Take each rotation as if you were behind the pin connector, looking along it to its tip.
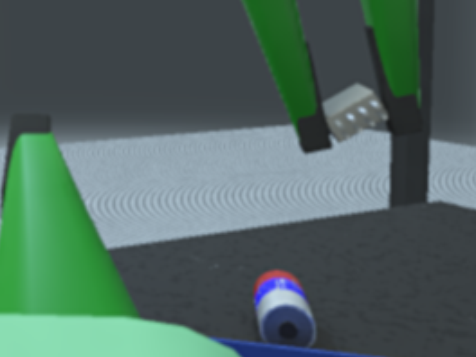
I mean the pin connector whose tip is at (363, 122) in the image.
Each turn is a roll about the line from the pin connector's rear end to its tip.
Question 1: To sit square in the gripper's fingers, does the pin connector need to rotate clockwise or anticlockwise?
Anticlockwise
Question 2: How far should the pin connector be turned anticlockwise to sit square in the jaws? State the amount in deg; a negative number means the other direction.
+18
